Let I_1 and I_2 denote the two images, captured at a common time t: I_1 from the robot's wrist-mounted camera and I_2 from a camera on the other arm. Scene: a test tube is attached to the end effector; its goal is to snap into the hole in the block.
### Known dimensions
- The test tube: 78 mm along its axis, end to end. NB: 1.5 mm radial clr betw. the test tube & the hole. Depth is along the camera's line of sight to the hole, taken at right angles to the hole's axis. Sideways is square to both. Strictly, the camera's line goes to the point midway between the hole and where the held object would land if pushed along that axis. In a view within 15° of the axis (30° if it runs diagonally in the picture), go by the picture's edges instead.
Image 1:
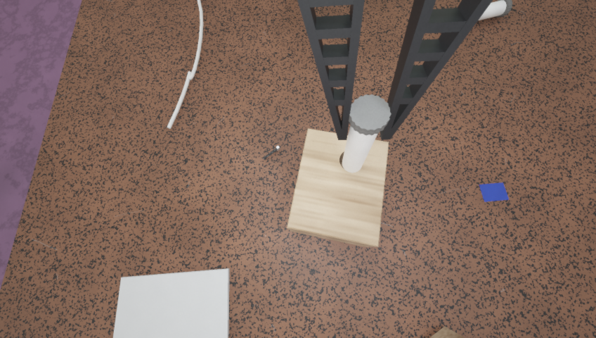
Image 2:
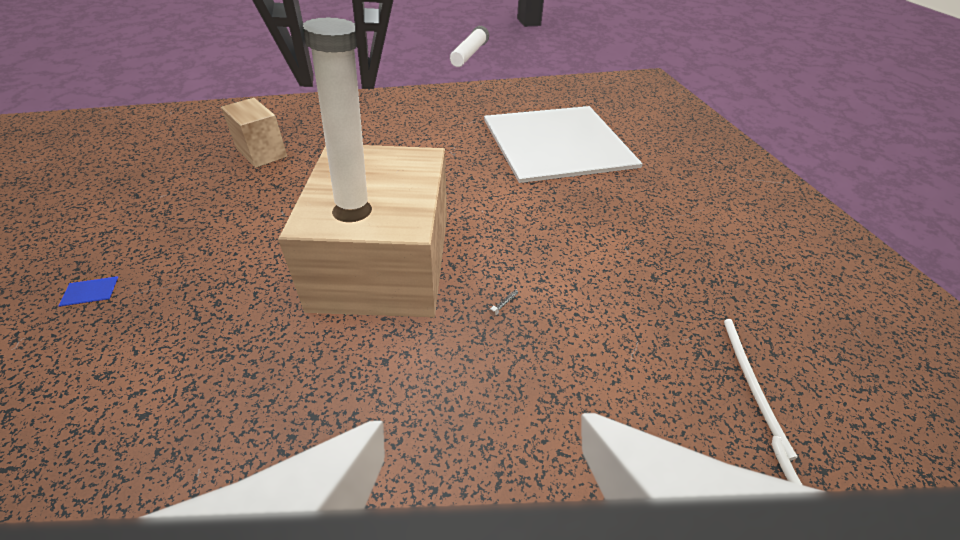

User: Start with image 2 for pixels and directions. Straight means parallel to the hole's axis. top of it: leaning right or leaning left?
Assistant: right
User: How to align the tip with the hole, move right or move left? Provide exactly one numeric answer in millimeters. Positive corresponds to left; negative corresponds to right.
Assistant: 0.4
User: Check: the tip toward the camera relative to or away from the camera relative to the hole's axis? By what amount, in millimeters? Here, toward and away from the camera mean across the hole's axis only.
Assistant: away, 3.6 mm
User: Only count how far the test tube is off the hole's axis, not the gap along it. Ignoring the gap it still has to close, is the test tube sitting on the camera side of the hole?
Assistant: No
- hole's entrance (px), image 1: (351, 160)
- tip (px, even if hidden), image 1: (352, 163)
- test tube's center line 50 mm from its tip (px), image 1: (361, 136)
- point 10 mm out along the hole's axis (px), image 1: (353, 156)
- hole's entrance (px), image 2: (352, 210)
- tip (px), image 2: (351, 200)
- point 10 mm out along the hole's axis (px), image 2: (348, 192)
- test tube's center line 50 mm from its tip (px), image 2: (339, 100)
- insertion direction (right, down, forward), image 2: [-0.03, 0.71, 0.70]
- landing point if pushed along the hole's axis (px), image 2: (352, 205)
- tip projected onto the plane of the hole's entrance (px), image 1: (351, 164)
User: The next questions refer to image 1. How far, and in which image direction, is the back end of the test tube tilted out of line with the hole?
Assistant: 3° to the left
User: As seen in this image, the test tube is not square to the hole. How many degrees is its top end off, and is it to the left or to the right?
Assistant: 3 degrees, to the left
